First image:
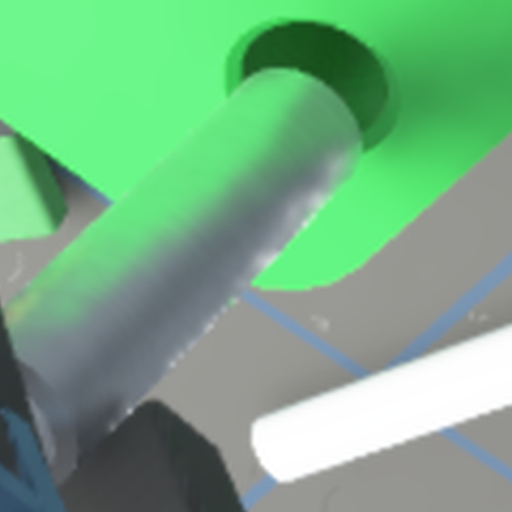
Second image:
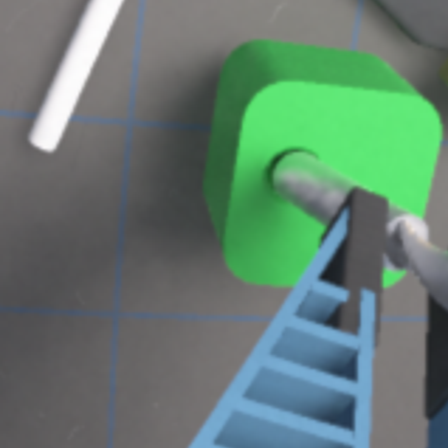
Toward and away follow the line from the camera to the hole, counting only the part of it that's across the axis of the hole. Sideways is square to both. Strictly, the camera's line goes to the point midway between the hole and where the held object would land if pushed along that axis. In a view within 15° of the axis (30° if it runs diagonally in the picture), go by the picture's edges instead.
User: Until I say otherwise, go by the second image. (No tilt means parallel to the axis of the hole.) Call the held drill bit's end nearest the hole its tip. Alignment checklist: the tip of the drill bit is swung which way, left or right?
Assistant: left
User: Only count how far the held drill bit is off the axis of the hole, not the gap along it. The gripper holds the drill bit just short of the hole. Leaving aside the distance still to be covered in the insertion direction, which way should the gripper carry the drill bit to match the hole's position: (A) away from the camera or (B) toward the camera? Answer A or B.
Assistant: A
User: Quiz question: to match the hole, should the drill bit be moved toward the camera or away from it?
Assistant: Away from it
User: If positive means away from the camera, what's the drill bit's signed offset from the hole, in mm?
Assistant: -1.3 mm
